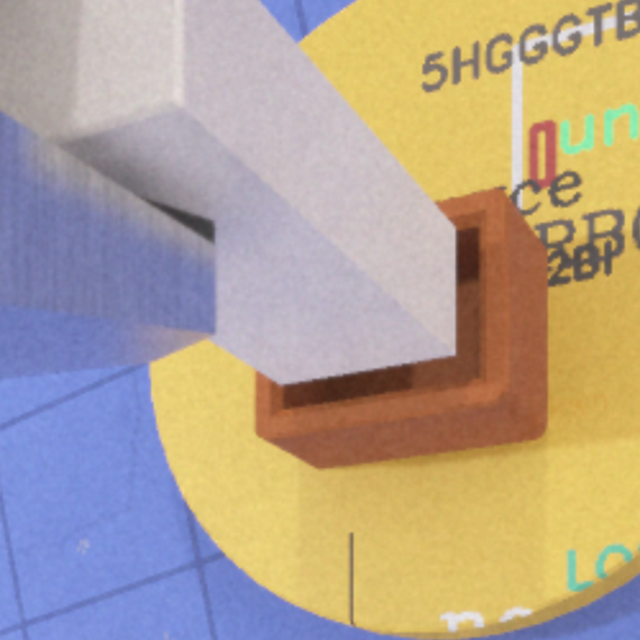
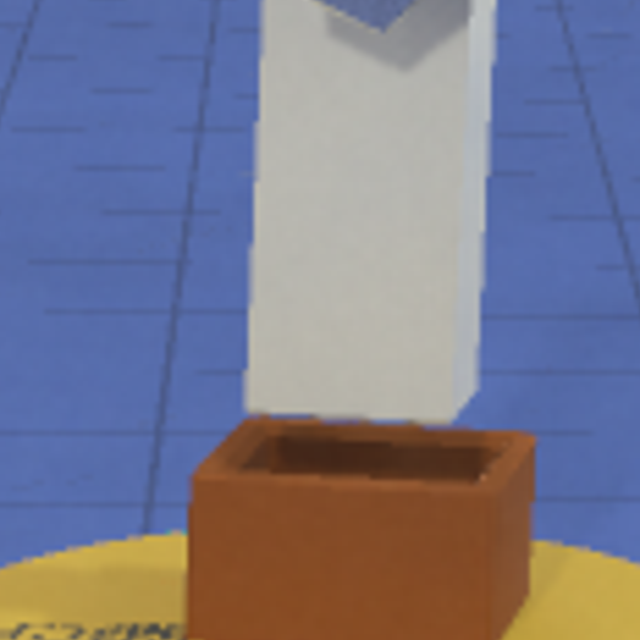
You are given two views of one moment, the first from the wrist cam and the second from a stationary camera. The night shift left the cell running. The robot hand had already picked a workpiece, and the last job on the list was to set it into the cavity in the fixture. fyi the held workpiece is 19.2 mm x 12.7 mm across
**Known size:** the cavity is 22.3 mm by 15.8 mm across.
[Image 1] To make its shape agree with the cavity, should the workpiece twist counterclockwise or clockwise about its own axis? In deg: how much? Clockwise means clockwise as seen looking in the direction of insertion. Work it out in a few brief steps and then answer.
Across its tip, its midline runs from [366, 253] to [366, 367]
Matched to the cavity, that would run from [366, 253] to [366, 367]
So it's rolled about 0°
Answer: 0°
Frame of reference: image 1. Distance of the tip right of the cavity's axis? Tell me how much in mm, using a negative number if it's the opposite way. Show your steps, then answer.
Tip at [366, 310], cavity at [373, 318]
Gap along the axis ≈ 4.4 mm
Pushed straight in, it lands at [381, 323]
Its miss has a component of 7.9 px right
Scale that way ≈ 9.06 px/mm
Offset = 7.9 / 9.06 = 0.9 mm
Answer: 0.9
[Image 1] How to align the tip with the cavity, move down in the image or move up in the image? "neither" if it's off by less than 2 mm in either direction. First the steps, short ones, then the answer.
Tip at [366, 310], cavity at [373, 318]
Gap along the axis ≈ 4.4 mm
Pushed straight in, it lands at [381, 323]
Its miss has a component of 6.5 px down in the image
Scale that way ≈ 9.36 px/mm
Offset = 6.5 / 9.36 = 0.7 mm
Answer: neither
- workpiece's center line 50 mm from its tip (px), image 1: [118, 100]
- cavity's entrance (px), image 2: [367, 452]
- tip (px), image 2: [362, 405]
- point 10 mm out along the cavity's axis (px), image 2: [372, 350]
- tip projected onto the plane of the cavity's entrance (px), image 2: [360, 450]
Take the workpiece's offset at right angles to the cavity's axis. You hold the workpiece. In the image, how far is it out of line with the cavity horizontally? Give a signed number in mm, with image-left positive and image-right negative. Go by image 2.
+0.7 mm
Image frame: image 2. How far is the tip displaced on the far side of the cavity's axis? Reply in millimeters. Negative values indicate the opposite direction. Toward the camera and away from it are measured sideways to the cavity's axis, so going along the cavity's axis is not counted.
0.9
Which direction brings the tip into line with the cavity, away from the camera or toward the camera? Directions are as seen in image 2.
toward
